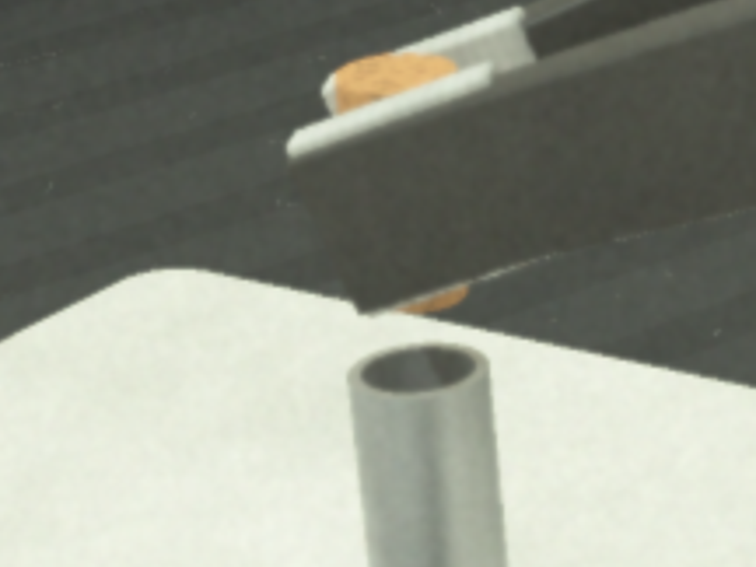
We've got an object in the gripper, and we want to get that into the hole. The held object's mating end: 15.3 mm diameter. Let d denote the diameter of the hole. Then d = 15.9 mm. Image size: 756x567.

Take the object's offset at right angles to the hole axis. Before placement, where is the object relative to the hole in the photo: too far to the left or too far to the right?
It's too far to the right.

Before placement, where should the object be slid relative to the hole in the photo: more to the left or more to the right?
It should be slid more to the left.

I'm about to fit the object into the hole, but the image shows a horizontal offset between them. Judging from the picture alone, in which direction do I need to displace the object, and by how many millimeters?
Left, 1.0 mm.
